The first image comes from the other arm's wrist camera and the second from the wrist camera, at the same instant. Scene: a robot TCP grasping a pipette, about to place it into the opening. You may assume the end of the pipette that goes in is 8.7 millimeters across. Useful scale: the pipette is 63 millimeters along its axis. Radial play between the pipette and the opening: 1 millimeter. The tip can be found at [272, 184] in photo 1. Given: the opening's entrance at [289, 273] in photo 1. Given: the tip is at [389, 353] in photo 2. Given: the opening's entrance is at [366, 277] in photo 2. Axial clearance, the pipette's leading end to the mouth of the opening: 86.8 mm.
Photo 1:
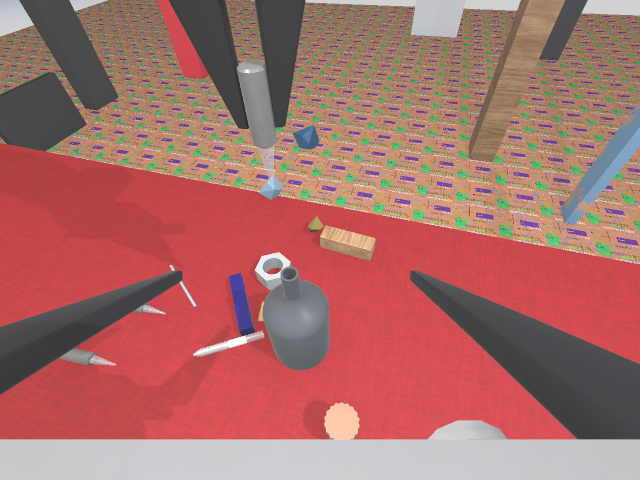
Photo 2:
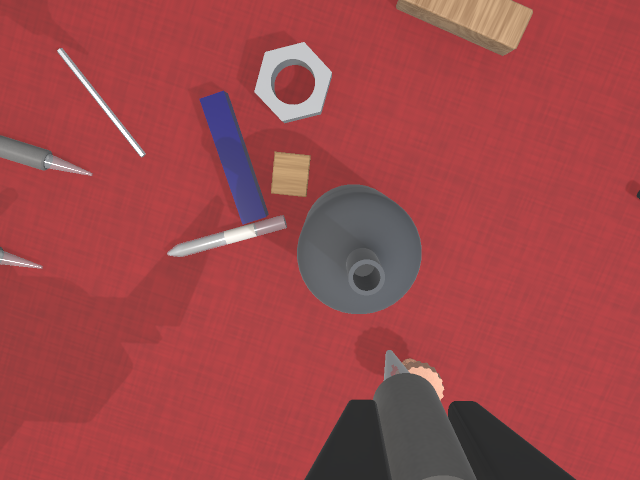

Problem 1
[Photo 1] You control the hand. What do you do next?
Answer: It's lined up and straight, so slide it straight in.
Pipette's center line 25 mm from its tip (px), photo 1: [265, 146]
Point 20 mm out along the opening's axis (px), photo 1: [286, 257]
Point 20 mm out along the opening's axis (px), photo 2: [370, 289]
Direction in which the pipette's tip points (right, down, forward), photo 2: [0.02, -0.14, 0.99]
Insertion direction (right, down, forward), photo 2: [0.02, -0.14, 0.99]
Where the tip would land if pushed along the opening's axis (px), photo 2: [365, 276]
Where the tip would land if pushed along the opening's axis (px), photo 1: [289, 273]
